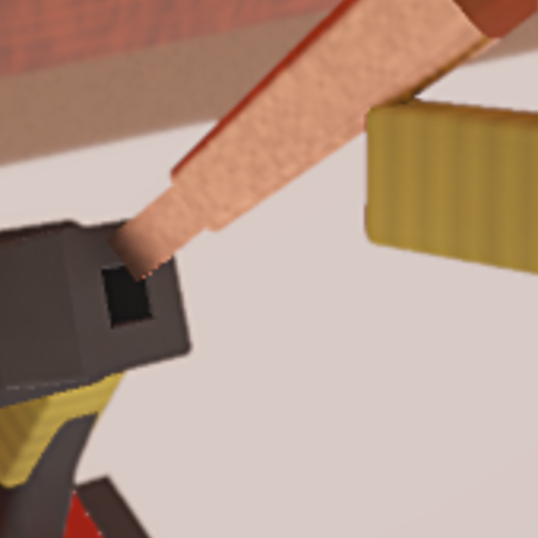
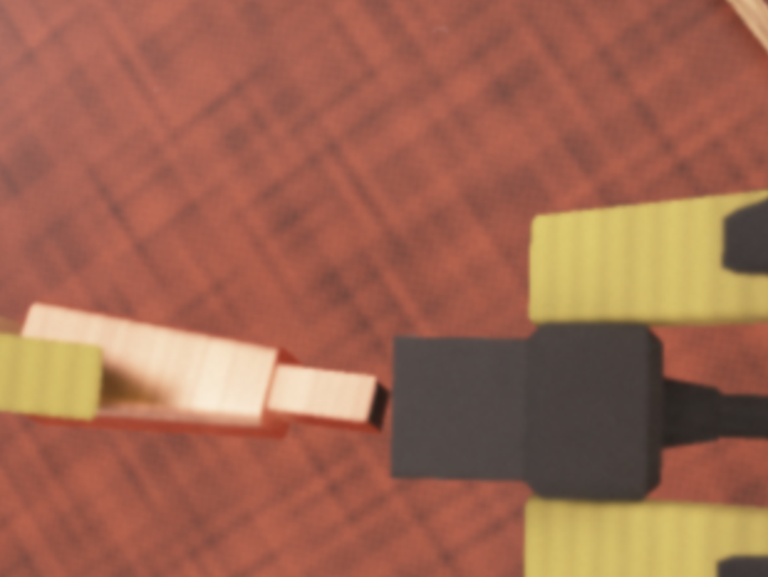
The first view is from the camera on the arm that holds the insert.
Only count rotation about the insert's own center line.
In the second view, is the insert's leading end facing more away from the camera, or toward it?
toward

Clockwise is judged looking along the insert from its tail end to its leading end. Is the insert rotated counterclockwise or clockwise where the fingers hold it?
counterclockwise

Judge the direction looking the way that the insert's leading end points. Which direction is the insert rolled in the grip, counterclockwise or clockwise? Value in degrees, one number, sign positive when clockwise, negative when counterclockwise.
-13

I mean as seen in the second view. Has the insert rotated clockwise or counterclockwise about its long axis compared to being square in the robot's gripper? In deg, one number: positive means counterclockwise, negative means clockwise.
-13

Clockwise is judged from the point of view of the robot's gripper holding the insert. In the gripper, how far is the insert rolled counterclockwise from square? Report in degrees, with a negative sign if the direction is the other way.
13
